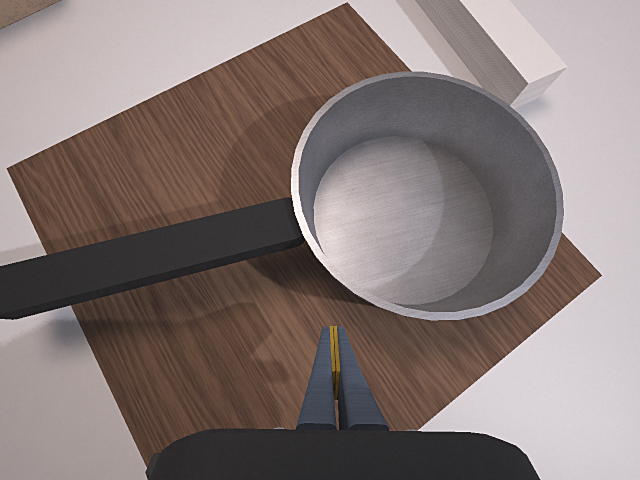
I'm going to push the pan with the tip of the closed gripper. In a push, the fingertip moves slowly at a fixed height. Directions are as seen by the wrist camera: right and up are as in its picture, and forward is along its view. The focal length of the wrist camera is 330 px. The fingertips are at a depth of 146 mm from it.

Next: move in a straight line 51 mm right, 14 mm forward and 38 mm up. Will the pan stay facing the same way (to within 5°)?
No.

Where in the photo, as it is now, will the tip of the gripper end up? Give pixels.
(437, 251)

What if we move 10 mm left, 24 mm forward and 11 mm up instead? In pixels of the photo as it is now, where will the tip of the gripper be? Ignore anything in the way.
(311, 304)

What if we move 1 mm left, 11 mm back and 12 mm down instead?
(330, 377)

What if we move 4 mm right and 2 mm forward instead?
(341, 338)
